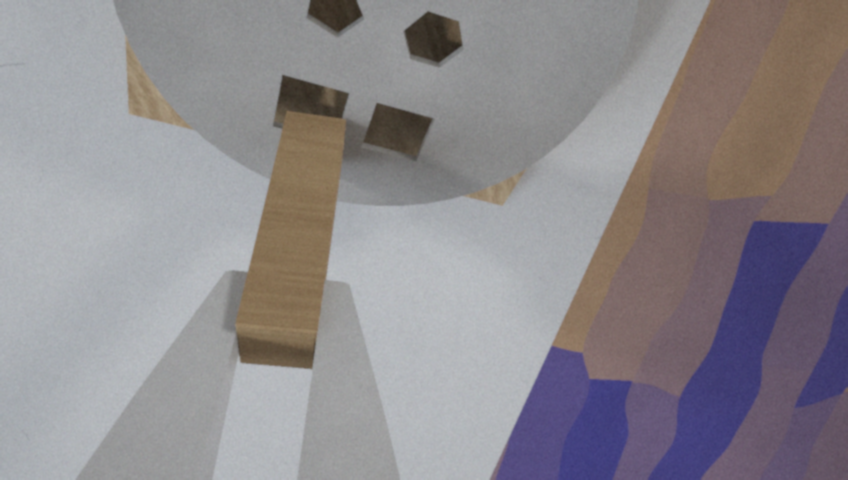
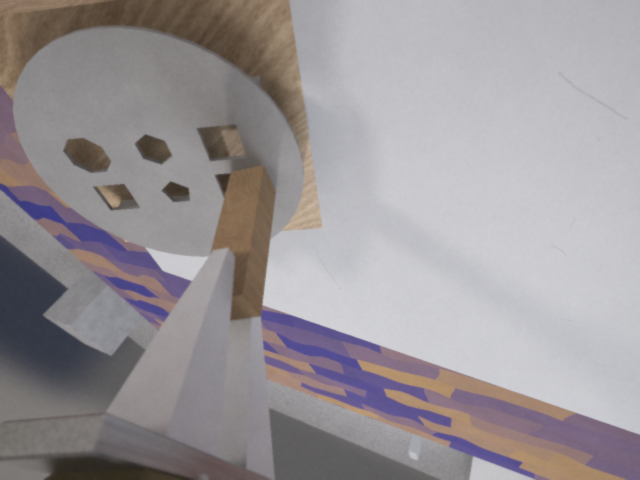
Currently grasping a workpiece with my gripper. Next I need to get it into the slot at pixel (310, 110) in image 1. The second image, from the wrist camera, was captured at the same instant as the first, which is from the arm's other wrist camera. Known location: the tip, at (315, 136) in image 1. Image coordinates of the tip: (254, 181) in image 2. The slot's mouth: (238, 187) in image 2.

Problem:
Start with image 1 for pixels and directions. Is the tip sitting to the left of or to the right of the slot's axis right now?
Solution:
right

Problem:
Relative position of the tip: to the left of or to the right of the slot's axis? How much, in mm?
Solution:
3 mm right

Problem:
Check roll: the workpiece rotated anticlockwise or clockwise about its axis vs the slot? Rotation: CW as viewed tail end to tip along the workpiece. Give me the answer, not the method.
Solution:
anticlockwise

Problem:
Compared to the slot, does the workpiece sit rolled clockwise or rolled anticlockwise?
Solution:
anticlockwise

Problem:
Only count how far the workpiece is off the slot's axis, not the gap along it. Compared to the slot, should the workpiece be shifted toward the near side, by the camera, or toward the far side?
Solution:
Toward the near side, 9 mm.

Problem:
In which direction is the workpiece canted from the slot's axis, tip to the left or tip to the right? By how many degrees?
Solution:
0.0°
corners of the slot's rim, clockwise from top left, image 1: (282, 74), (349, 93), (335, 142), (272, 126)
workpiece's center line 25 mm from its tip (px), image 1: (304, 200)
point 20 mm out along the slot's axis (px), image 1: (300, 159)
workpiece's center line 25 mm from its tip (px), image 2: (247, 219)
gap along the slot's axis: 0 mm
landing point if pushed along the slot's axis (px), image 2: (254, 181)
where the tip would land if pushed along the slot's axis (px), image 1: (315, 136)

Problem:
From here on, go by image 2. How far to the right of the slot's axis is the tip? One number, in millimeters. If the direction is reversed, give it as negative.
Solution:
7

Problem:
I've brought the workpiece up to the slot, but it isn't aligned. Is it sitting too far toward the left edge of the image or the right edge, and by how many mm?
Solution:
The right edge, 7 mm

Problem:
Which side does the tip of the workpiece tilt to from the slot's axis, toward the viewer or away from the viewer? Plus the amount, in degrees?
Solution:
0.0°
